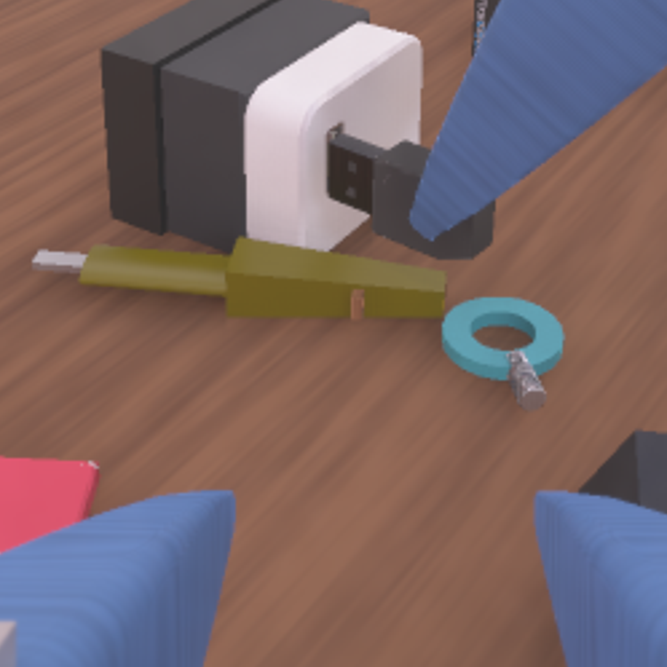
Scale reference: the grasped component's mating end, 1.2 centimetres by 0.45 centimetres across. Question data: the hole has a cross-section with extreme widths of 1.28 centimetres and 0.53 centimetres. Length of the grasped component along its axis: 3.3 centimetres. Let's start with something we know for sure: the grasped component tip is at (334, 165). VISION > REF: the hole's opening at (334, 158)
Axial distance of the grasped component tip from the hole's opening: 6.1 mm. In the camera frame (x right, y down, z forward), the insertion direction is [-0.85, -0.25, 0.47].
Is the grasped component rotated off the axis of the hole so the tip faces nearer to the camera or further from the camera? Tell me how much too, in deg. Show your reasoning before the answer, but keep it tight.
Tip at (334, 165)
30 mm back along its center line: (471, 218)
If it were straight, that would be at (479, 211)
The difference has a component of 4.8 px nearer to the camera
At about 2.13 px/mm, that's 4.8 / 2.13 = 2.3 mm
Its tail end leans asin(2.3 / 30) = 4° that way, so its tip points further from the camera
Answer: further, 4°

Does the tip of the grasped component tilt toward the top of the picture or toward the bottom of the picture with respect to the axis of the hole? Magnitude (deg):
up, 3°

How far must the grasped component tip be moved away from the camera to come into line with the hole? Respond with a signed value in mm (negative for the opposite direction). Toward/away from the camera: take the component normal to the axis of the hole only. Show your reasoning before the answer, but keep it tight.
Tip at (334, 165), hole at (334, 158)
Gap along the axis ≈ 6.1 mm
Pushed straight in, it lands at (306, 156)
Its miss has a component of 26.6 px nearer to the camera
Scale that way ≈ 2.48 px/mm
Offset = 26.6 / 2.48 = 10.7 mm
Answer: +10.7

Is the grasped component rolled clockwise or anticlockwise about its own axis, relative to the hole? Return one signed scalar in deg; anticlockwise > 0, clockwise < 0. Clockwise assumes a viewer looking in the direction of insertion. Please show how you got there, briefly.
Across its tip, its midline runs from (334, 193) to (334, 136)
Matched to the hole, that would run from (334, 193) to (334, 136)
So it's rolled about 0°
Answer: 0
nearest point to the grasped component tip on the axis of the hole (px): (361, 166)
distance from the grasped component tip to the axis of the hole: 10.8 mm
